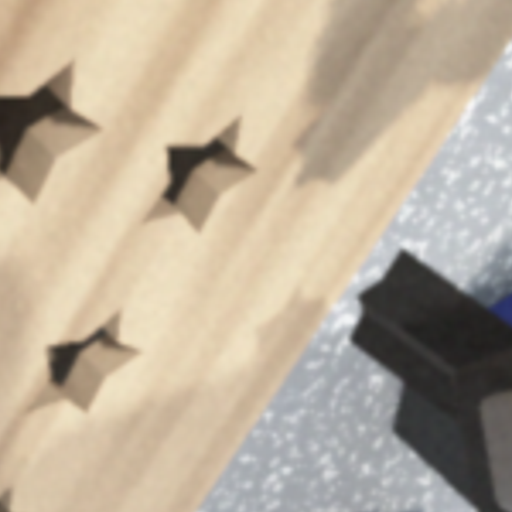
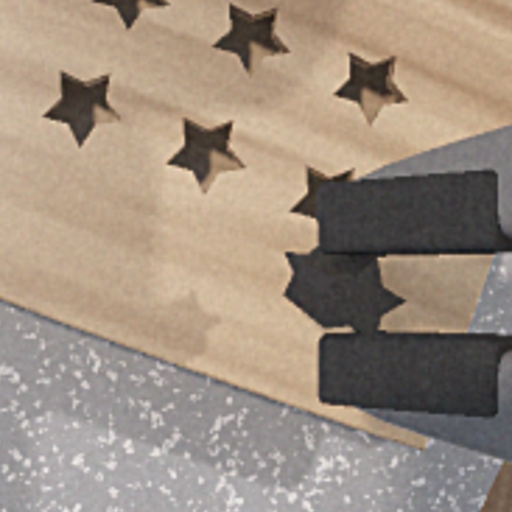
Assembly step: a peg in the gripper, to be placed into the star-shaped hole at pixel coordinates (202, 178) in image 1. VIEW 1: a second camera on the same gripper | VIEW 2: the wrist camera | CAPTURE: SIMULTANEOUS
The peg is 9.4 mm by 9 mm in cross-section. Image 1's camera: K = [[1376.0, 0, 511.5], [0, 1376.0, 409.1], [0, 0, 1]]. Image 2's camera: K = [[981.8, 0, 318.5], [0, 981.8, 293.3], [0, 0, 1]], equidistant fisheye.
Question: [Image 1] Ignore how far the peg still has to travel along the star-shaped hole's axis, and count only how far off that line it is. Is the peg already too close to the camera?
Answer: No

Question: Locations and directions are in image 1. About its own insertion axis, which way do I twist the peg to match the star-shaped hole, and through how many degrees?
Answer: Clockwise, through 20 degrees.

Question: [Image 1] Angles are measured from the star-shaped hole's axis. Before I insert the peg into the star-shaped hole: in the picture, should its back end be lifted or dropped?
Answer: Dropped

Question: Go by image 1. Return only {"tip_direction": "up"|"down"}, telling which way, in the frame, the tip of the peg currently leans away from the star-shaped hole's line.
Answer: {"tip_direction": "down"}

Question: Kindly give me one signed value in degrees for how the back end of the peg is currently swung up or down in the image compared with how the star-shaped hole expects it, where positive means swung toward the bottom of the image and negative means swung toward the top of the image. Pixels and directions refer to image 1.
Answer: -5°

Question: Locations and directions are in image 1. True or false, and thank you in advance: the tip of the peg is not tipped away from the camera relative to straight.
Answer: True
